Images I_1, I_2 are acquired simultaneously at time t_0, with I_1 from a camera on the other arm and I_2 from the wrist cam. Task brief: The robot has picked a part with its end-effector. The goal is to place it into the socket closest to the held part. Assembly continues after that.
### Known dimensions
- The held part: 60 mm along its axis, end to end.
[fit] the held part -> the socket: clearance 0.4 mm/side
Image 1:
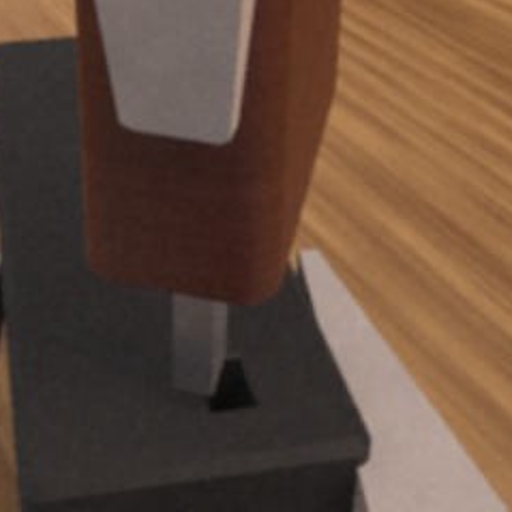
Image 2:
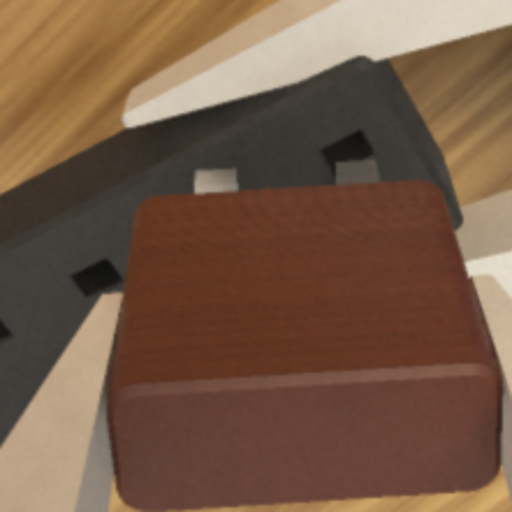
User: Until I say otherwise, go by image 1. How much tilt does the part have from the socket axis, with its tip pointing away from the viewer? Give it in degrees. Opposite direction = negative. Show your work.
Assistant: Tip at (224, 305)
10 mm back along its center line: (225, 232)
If it were straight, that would be at (226, 231)
The difference has a component of 0.6 px toward the viewer
At about 5.58 px/mm, that's 0.6 / 5.58 = 0.1 mm
Its back end leans asin(0.1 / 10) = 1° that way, so its tip points away from the viewer
So: +1
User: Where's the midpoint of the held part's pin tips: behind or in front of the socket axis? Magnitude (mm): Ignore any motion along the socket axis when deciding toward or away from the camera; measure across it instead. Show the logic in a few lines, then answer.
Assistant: Image 1: tip at (224, 305), socket at (202, 311)
Image 2: tip at (286, 174), socket at (287, 183)
Let g be the gap along the axis, d the offset away from image 1's camera, and s the offset to the right in image 1
s ≈ 2.4 mm
In image 1 it looks 0.8 mm out along the axis: 0.76 g + 0.65 d - 0.01 s = 0.8
In image 2 it looks -0.1 mm across the axis (right is positive): -0.98 d - 0.21 s = -0.1
Solving: g = 1.4 mm, d = -0.4 mm
So: 0.4 mm in front
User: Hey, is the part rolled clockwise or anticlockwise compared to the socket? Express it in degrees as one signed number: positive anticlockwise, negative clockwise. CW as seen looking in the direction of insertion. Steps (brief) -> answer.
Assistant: Across its tip, its midline runs from (206, 301) to (241, 308)
Matched to the socket, that would run from (206, 307) to (241, 302)
So it's rolled about 26° clockwise
So: -26
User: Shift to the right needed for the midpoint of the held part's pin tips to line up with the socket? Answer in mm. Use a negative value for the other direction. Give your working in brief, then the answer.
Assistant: Tip at (224, 305), socket at (202, 311)
Gap along the axis ≈ 1.4 mm
Pushed straight in, it lands at (223, 315)
Its miss has a component of 20.8 px to the right
Scale that way ≈ 8.78 px/mm
Offset = 20.8 / 8.78 = 2.4 mm
So: -2.4
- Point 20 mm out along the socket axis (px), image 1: (206, 162)
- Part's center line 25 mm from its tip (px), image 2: (293, 265)
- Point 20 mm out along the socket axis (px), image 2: (291, 253)
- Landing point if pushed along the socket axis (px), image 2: (285, 170)
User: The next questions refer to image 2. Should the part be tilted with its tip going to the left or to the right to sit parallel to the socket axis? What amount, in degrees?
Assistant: 1 degree right
